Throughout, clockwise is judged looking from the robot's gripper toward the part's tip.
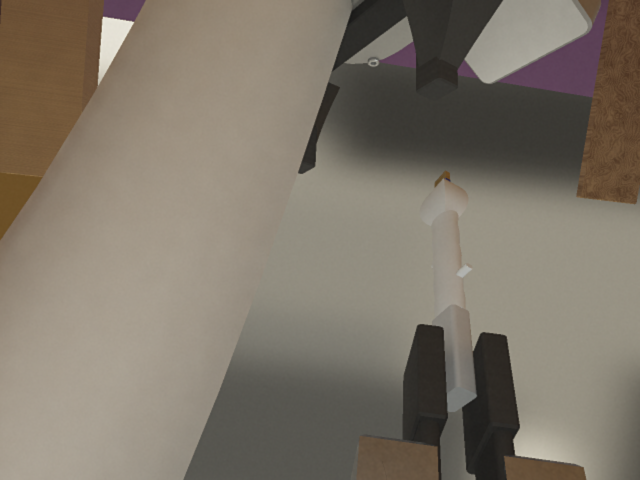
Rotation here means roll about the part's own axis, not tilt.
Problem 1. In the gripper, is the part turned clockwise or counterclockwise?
clockwise
